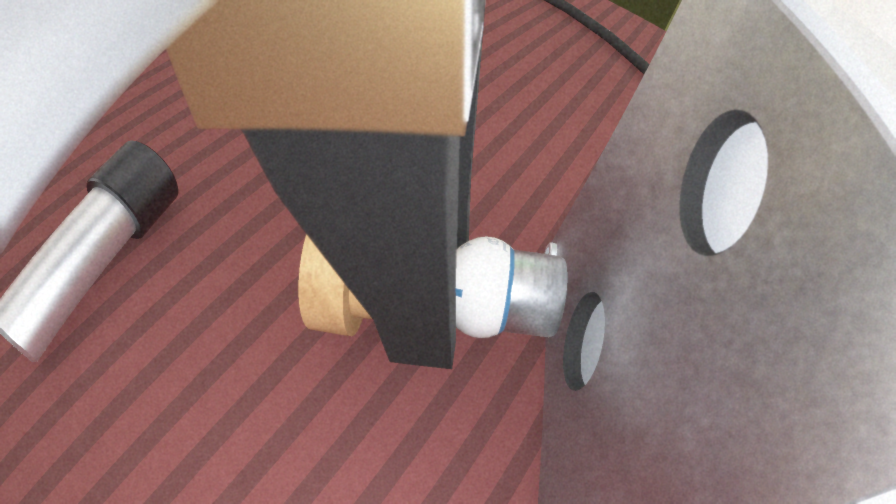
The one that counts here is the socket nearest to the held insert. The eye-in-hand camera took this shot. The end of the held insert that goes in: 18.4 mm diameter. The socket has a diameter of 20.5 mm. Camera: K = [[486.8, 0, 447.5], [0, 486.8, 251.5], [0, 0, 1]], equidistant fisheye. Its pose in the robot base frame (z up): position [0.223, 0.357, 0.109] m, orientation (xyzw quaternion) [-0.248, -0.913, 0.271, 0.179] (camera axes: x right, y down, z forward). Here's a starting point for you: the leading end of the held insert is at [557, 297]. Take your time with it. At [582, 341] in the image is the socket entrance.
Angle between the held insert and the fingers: 86°
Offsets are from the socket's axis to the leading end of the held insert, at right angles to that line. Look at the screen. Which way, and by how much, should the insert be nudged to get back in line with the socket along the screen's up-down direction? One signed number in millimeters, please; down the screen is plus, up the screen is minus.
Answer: +8.4 mm
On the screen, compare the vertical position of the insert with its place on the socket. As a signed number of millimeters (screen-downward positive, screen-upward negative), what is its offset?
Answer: -8.4 mm
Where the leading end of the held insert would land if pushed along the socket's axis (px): [578, 301]
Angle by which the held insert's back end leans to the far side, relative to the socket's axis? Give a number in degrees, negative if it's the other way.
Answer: +7
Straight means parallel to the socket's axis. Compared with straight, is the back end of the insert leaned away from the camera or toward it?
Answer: Away from the camera
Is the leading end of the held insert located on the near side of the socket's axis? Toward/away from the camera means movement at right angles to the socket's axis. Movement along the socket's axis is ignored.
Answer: No
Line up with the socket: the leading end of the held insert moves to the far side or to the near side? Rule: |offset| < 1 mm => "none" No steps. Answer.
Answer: Near side
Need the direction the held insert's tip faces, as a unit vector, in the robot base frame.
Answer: [-0.74, 0.66, 0.14]
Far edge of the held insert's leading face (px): [550, 296]
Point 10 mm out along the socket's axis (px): [538, 332]
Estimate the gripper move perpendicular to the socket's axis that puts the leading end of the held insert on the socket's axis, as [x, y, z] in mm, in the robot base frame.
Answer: [7.1, 8.1, 1.3]
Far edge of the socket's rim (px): [566, 336]
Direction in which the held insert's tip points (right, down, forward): [0.99, 0.13, -0.04]
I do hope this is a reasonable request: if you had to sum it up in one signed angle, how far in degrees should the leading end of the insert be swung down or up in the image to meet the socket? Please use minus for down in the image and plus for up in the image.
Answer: -4°
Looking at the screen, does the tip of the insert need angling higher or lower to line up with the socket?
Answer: Lower
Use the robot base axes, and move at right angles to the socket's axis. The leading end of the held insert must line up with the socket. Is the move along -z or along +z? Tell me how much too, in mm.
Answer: +z, 1.3 mm
